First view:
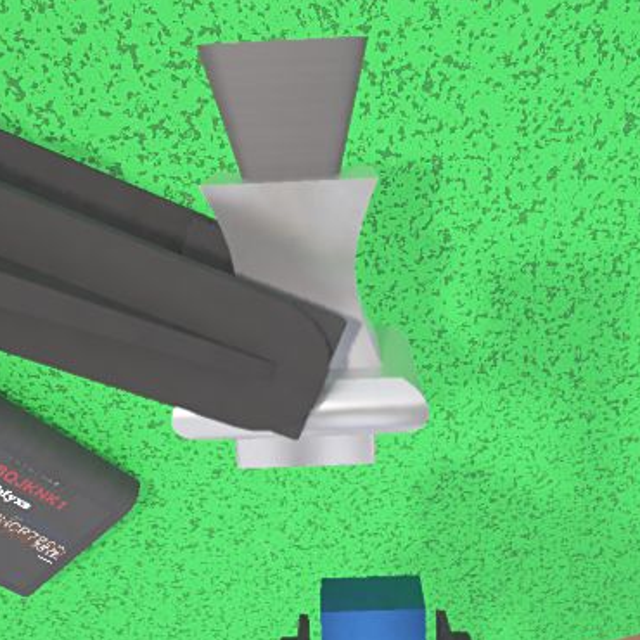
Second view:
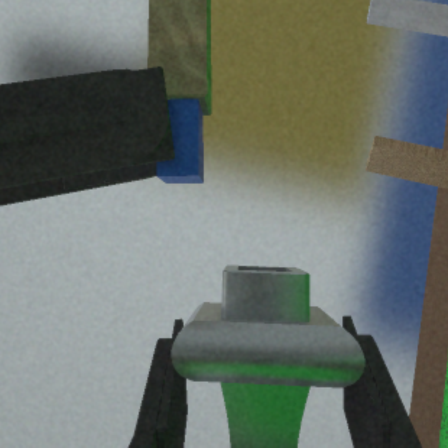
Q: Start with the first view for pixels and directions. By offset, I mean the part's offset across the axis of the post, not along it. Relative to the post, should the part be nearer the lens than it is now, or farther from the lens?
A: Nearer

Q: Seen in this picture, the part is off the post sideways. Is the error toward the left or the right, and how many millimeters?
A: Toward the left, 10.5 mm

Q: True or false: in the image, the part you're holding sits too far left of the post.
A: True

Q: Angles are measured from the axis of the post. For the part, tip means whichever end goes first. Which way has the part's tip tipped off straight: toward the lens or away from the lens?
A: Away from the lens, by 3°.

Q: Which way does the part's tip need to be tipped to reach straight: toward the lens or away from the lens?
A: Toward the lens, by 3°.
